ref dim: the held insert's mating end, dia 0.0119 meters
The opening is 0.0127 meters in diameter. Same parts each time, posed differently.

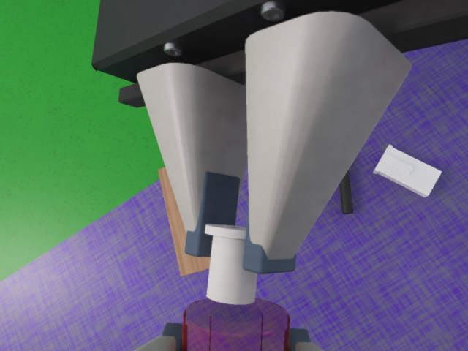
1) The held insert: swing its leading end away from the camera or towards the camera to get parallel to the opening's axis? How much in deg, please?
4 degrees away
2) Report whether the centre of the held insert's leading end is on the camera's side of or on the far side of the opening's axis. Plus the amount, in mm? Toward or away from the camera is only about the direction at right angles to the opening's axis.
1.7 mm to the far side
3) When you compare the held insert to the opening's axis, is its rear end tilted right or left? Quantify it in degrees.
4 degrees right
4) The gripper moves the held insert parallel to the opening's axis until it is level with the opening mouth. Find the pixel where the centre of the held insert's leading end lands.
[230, 309]

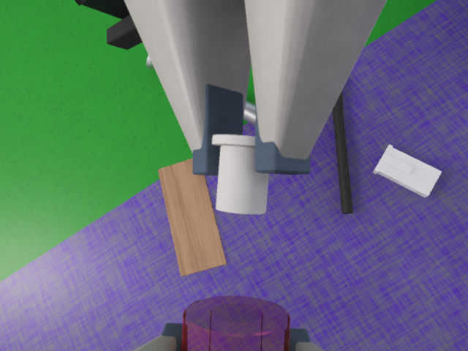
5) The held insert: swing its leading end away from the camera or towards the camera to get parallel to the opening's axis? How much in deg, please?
2 degrees towards
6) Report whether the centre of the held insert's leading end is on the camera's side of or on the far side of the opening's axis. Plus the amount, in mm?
1.7 mm to the camera's side
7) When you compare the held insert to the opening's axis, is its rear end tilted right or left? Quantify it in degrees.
3 degrees right
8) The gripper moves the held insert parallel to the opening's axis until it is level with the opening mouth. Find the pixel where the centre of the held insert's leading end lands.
[237, 314]

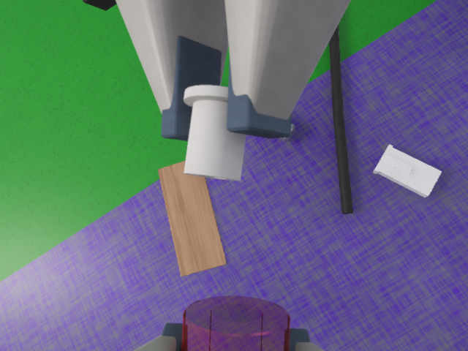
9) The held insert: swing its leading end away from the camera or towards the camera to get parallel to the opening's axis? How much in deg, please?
2 degrees away
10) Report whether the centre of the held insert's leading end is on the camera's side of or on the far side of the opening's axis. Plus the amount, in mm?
11.8 mm to the camera's side
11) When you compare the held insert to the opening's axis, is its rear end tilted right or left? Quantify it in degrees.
5 degrees right
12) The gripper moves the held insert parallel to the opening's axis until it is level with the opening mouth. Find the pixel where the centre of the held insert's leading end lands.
[206, 331]

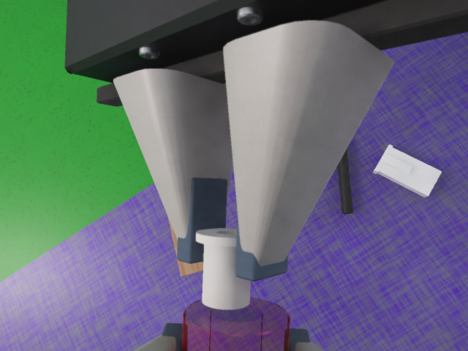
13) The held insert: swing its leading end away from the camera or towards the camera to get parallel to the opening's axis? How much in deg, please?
0 degrees
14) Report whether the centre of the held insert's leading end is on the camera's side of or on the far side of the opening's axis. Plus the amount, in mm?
3.0 mm to the far side
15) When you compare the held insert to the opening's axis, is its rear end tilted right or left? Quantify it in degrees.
0 degrees
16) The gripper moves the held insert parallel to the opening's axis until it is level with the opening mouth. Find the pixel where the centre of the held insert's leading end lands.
[225, 307]

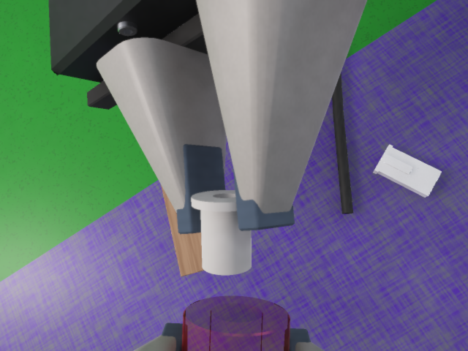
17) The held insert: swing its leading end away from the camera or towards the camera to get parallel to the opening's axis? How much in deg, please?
8 degrees towards
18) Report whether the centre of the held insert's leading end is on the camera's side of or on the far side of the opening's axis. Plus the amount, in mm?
0.1 mm to the camera's side
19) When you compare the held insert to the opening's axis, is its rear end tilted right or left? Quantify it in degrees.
3 degrees left
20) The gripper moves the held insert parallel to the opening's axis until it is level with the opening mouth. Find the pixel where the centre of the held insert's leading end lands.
[225, 311]

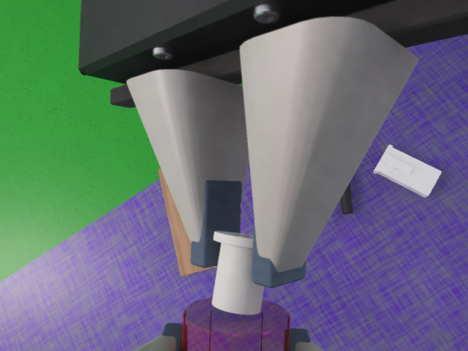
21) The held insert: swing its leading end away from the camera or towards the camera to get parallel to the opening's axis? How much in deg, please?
5 degrees away
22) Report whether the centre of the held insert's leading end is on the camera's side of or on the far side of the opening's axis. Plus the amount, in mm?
0.2 mm to the far side
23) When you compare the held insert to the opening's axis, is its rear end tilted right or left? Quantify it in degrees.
7 degrees right
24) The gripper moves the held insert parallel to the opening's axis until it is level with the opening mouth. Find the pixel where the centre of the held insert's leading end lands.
[236, 311]

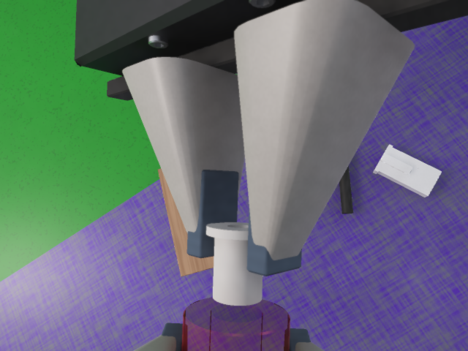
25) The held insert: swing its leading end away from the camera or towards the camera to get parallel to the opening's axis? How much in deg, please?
0 degrees
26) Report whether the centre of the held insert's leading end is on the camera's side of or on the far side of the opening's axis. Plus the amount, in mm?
0.0 mm
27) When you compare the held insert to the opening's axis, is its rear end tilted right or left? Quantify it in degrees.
0 degrees
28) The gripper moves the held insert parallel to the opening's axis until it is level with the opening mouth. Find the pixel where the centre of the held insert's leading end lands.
[236, 312]

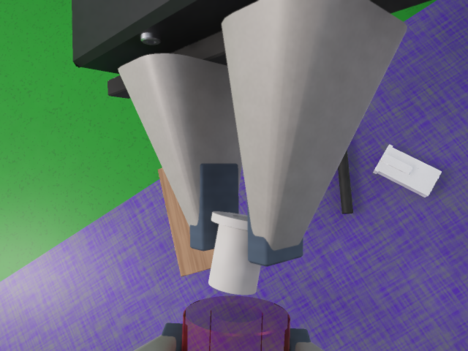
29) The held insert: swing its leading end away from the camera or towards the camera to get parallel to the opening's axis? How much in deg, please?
1 degree away
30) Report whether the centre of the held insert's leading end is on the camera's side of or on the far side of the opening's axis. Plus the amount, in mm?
1.3 mm to the far side
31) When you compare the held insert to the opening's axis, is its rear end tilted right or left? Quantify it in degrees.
8 degrees right
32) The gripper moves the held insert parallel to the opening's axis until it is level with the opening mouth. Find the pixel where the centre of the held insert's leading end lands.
[231, 310]
